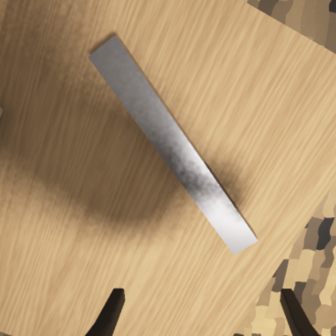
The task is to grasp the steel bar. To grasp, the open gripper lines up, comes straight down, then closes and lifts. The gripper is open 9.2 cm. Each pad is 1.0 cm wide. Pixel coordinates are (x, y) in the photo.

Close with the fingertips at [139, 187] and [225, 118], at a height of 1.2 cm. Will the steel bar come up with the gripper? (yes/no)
yes
